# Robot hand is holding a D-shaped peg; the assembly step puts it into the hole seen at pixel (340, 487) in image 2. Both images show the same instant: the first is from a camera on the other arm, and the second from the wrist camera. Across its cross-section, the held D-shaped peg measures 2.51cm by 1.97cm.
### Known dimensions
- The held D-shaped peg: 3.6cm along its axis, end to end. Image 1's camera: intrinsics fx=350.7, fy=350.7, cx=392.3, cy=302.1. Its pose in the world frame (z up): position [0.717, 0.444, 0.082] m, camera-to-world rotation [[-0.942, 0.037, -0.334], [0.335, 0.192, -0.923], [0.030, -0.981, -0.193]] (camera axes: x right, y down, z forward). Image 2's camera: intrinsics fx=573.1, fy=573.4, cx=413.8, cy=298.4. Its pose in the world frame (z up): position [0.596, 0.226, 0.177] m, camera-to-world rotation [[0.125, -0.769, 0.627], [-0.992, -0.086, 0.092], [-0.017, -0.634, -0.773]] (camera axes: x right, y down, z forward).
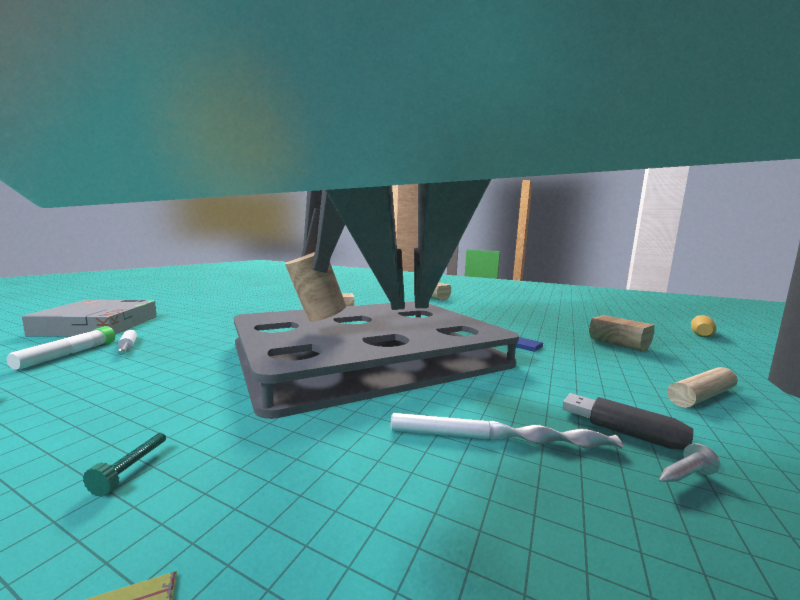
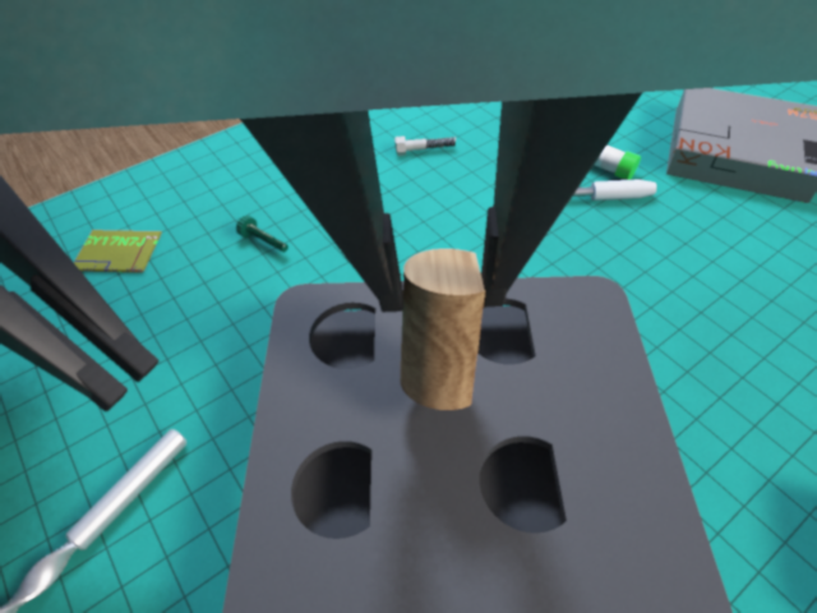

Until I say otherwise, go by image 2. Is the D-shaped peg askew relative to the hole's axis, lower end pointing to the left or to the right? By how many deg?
5° left
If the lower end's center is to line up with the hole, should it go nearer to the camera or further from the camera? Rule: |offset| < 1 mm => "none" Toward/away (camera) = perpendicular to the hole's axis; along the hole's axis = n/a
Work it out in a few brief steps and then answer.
Image 2: lower end at (442, 380), hole at (340, 487)
Image 1: lower end at (327, 312), hole at (385, 339)
Let g be the gap along the axis, d the offset away from image 2's camera, and s the offset to the right in image 2
s ≈ 31.9 mm
In image 2 it looks 18.1 mm out along the axis: 0.38 g + 0.9 d - 0.23 s = 18.1
In image 1 it looks 15.7 mm out along the axis: 0.96 g - 0.16 d + 0.25 s = 15.7
Solving: g = 11.9 mm, d = 23.2 mm
So: nearer
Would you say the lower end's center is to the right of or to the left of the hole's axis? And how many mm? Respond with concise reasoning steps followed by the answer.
Lower end at (442, 380), hole at (340, 487)
Gap along the axis ≈ 12.0 mm
Pushed straight in, it lands at (442, 401)
Its miss has a component of 109.1 px to the right
Scale that way ≈ 3.42 px/mm
Offset = 109.1 / 3.42 = 31.9 mm
So: 31.9 mm right
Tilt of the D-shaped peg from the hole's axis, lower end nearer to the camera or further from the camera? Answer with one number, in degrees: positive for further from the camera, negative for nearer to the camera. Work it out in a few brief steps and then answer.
Lower end at (442, 380)
30 mm back along its center line: (450, 291)
If it were straight, that would be at (445, 318)
The difference has a component of 30.3 px further from the camera
At about 3.06 px/mm, that's 30.3 / 3.06 = 9.9 mm
Its top leans asin(9.9 / 30) = 19° that way, so its lower end points nearer to the camera
So: -19
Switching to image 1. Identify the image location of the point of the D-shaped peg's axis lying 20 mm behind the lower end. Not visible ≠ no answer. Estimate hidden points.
(315, 282)
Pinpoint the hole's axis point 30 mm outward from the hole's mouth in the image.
(387, 288)
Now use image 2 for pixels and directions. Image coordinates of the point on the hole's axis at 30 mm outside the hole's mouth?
(326, 439)
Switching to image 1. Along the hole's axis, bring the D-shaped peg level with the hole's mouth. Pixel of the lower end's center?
(327, 331)
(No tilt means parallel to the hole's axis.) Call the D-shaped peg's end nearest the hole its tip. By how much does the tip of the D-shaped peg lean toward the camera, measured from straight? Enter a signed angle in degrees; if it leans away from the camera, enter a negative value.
-4°
